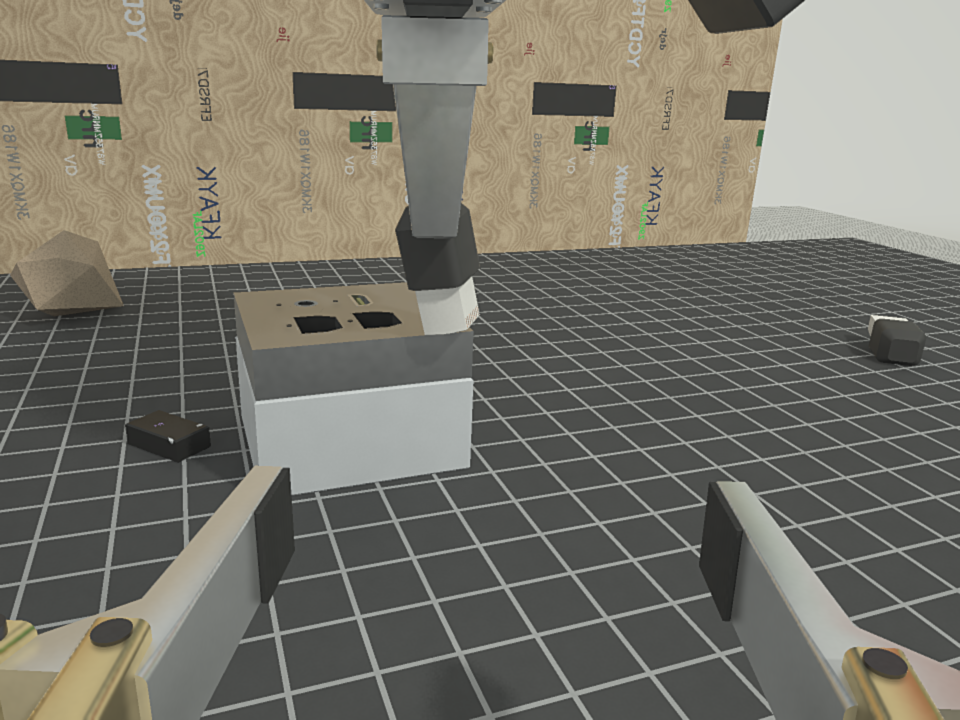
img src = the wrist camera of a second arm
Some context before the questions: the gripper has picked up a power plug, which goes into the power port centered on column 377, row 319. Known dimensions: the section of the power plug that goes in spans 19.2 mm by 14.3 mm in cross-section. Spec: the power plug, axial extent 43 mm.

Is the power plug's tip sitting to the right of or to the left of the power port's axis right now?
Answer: right
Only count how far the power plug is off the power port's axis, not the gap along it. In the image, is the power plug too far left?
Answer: No
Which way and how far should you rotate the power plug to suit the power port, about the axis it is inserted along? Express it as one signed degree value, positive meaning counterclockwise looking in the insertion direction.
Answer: +40°
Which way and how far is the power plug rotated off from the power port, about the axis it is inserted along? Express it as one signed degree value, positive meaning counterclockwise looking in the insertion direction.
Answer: -40°
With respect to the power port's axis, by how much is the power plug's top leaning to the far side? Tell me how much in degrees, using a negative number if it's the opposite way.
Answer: -1
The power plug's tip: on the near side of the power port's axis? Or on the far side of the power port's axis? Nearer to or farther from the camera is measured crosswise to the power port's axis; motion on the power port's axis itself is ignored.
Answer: near side
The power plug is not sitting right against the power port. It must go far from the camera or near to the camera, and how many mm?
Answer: Far from the camera, by 19.9 mm.
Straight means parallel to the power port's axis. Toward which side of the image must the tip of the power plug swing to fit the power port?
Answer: Left
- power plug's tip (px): x=454, y=323
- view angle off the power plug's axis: 71°
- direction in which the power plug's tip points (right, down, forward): [0.18, 0.91, 0.38]
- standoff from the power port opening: 5.1 mm
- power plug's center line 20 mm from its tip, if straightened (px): x=455, y=267
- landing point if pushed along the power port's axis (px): x=453, y=337
